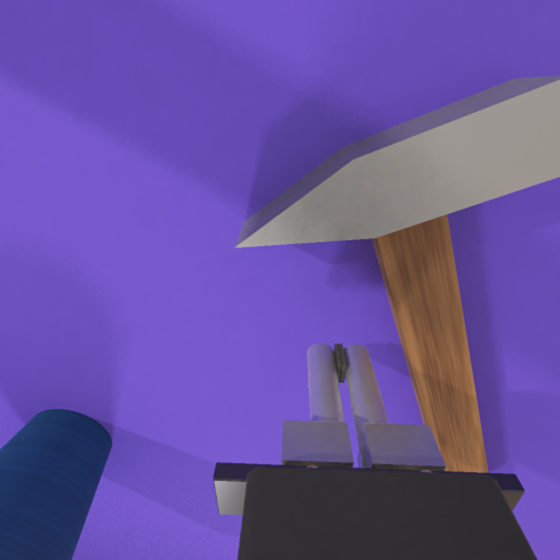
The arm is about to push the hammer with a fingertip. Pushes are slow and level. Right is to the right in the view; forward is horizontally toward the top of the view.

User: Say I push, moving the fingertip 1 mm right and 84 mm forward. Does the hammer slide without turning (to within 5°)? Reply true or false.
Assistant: false
